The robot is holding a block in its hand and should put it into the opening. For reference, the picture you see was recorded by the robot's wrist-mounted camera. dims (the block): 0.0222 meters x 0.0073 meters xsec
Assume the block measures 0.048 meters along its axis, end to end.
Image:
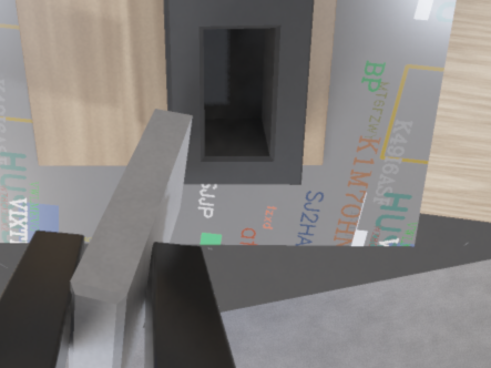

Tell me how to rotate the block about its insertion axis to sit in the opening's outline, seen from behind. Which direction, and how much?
Counterclockwise, 7.8 degrees
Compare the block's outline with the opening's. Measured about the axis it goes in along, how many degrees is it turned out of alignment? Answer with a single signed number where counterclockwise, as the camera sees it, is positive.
-7.8 degrees
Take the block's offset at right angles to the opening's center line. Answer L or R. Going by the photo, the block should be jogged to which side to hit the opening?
R
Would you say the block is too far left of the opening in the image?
Yes
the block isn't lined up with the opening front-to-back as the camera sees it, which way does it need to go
forward, toward the camera
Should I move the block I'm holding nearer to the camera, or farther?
I should move it nearer.
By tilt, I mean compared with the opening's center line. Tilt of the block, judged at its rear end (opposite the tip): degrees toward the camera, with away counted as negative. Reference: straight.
-2.5°
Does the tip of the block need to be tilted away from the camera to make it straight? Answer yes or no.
yes
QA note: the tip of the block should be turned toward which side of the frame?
Left
